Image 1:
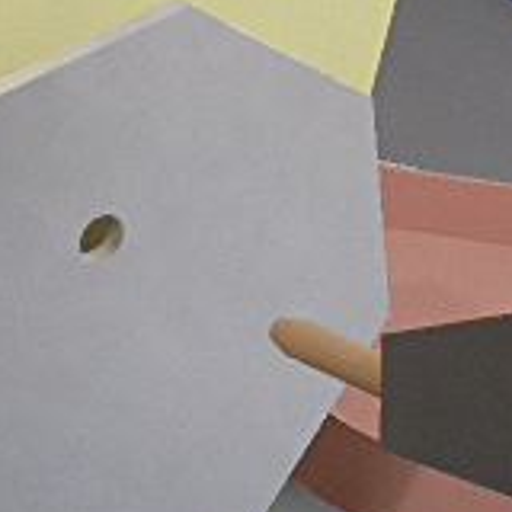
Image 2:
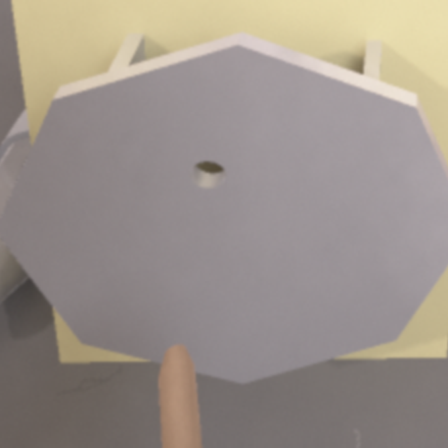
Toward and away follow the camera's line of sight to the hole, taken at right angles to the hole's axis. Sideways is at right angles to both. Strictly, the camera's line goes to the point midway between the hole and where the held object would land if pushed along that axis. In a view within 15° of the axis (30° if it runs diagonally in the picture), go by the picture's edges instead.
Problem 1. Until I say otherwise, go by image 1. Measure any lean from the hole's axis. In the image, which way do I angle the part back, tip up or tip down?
Tip up

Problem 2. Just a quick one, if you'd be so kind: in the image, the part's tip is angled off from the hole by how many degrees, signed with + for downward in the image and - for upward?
+11°

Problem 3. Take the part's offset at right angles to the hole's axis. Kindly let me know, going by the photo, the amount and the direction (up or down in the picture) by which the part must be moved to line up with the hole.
Down, 4.1 mm

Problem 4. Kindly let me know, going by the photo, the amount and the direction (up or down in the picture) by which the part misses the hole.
Up, 4.1 mm

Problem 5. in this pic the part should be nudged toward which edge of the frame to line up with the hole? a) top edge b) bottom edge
b

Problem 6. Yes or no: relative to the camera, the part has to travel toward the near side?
Yes

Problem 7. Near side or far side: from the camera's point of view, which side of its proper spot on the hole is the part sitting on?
Far side

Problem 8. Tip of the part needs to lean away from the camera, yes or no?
Yes

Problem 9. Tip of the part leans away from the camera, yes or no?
No
